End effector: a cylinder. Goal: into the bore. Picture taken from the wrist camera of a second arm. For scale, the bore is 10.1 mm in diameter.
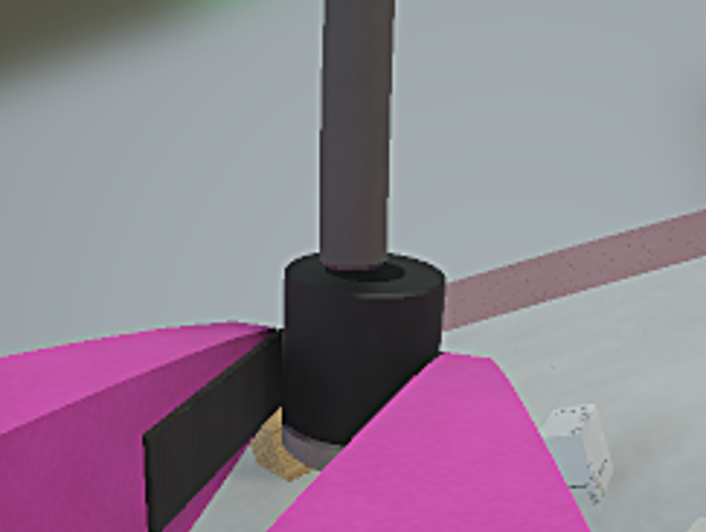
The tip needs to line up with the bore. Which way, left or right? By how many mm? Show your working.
Tip at (353, 264), bore at (365, 270)
Gap along the axis ≈ 2.6 mm
Pushed straight in, it lands at (352, 286)
Its miss has a component of 12.7 px left
Scale that way ≈ 8.33 px/mm
Offset = 12.7 / 8.33 = 1.5 mm
=> 1.5 mm right

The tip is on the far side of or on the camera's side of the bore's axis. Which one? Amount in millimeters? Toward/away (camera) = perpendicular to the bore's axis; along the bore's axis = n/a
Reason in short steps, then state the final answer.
Tip at (353, 264), bore at (365, 270)
Gap along the axis ≈ 2.6 mm
Pushed straight in, it lands at (352, 286)
Its miss has a component of 16.5 px towards the camera
Scale that way ≈ 2.34 px/mm
Offset = 16.5 / 2.34 = 7.1 mm
=> 7.1 mm to the camera's side

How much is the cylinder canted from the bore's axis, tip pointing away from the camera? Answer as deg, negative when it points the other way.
-4

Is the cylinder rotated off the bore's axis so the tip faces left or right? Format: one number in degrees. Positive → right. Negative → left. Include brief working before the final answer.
Tip at (353, 264)
20 mm back along its center line: (356, 89)
If it were straight, that would be at (366, 90)
The difference has a component of 10.2 px left
At about 9.03 px/mm, that's 10.2 / 9.03 = 1.1 mm
Its rear end leans asin(1.1 / 20) = 3° that way, so its tip points right
=> 3

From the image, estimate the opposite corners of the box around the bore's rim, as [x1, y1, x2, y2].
[325, 259, 406, 282]

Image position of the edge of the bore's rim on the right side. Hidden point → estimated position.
(406, 272)

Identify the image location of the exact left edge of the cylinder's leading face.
(325, 264)

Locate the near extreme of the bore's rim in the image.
(365, 281)

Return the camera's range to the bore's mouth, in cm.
11.0 cm

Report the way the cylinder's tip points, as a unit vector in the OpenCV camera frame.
[-0.05, 0.95, 0.32]

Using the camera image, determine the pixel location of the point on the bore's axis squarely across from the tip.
(367, 250)
